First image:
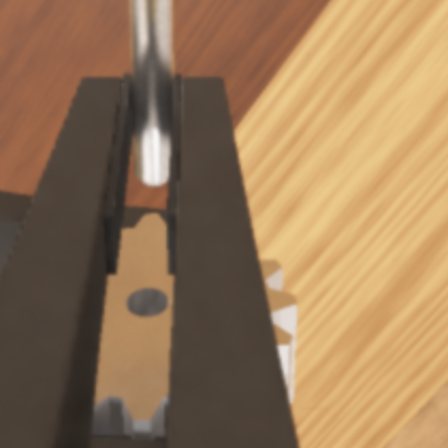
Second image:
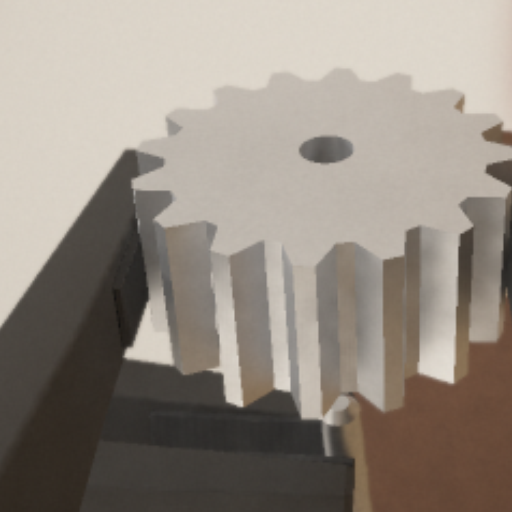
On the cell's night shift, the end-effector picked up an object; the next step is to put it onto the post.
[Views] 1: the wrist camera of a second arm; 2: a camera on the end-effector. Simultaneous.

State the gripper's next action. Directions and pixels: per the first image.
Swing the object's tail end 4° to the near side, pivoting on its leading end. Shift the object 1.6 mm right and 1.7 mm to the near side. Then slide it straight on.

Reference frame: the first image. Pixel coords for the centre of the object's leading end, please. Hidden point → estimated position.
(147, 302)

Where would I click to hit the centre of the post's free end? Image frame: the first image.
(154, 180)

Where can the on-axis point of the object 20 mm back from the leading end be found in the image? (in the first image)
(151, 390)

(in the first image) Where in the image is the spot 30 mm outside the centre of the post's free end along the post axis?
(157, 336)

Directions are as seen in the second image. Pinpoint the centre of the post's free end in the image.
(338, 402)

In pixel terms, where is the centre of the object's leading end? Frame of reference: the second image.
(331, 285)

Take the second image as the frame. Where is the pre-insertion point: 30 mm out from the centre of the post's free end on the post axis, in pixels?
(317, 245)

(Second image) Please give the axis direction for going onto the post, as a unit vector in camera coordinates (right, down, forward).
[0.08, 0.89, 0.44]

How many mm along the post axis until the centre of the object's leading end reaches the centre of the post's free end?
24.2 mm

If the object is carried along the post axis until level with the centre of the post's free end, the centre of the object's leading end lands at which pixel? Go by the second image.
(348, 410)

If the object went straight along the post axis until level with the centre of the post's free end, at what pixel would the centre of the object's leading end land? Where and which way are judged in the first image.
(144, 175)

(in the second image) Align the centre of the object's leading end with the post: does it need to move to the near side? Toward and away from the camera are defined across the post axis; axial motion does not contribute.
No

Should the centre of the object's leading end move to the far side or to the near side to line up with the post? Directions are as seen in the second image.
Far side
